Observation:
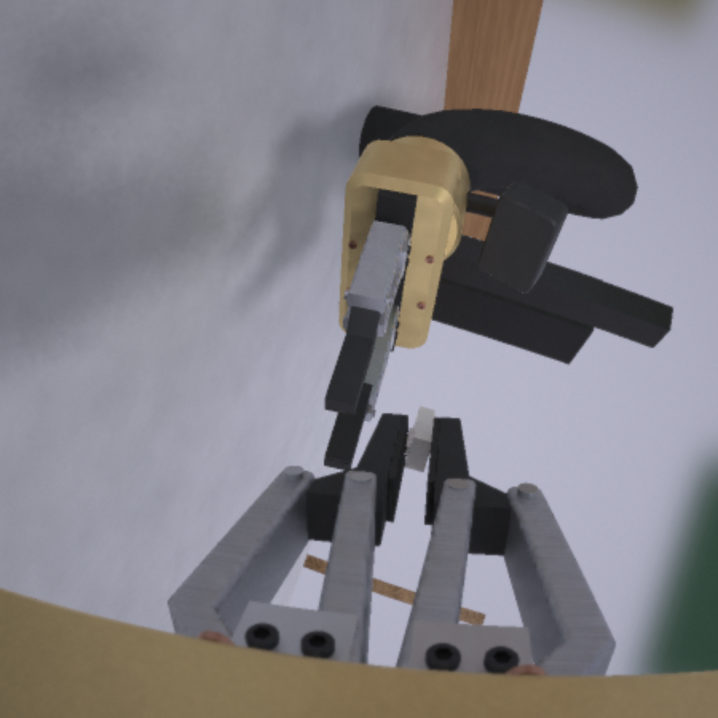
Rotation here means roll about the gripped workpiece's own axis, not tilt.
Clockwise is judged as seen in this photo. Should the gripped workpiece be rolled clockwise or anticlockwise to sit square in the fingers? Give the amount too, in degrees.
anticlockwise, 13 degrees
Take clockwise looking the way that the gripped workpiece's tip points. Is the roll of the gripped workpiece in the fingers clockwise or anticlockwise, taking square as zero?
clockwise
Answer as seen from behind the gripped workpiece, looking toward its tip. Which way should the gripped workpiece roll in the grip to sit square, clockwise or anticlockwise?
anticlockwise
